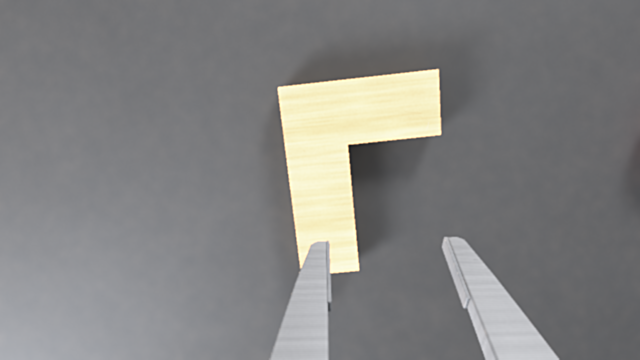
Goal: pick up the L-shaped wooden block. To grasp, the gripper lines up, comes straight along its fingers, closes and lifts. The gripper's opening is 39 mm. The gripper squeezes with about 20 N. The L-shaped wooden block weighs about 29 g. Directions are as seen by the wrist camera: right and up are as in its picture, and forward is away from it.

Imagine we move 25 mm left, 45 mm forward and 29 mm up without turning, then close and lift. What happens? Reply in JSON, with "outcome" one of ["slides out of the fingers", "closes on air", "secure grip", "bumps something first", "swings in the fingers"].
{"outcome": "secure grip"}

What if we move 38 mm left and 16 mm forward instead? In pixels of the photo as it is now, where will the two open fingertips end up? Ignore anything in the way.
[231, 237] and [331, 234]

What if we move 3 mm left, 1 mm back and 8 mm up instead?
[321, 222] and [435, 219]
